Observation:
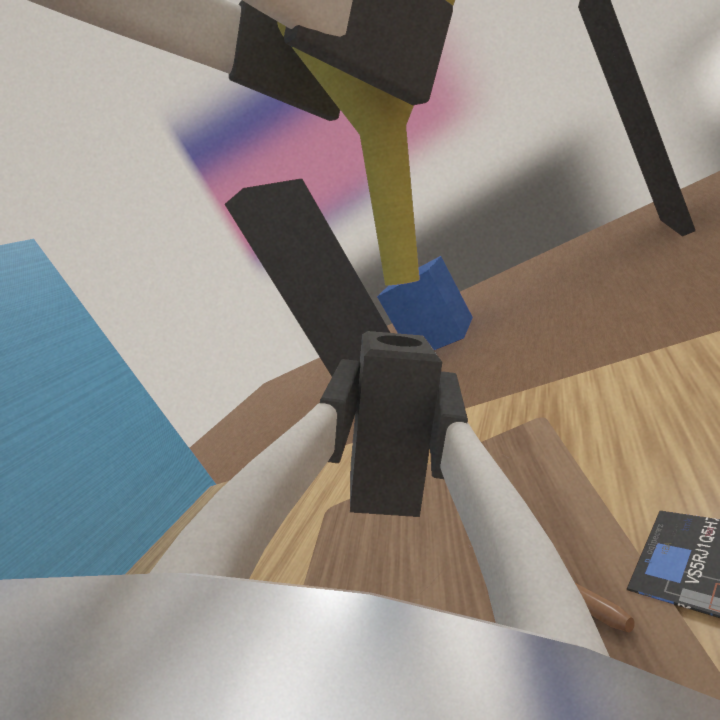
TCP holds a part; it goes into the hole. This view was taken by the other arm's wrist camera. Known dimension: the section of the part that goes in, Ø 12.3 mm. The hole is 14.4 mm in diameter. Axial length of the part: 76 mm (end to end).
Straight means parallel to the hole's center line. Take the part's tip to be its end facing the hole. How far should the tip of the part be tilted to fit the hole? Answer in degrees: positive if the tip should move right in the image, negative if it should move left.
-14°

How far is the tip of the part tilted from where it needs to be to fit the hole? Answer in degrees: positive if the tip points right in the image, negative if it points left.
+14°

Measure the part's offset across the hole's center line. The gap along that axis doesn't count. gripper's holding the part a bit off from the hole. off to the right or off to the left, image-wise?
to the left

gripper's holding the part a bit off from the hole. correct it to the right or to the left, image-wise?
to the right

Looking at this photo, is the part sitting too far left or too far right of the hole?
It's sitting too far left.

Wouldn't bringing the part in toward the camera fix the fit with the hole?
No

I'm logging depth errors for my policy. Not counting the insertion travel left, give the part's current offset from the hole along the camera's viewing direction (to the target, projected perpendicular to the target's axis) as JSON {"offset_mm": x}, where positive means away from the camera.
{"offset_mm": -7.9}

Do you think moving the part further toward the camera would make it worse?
Yes
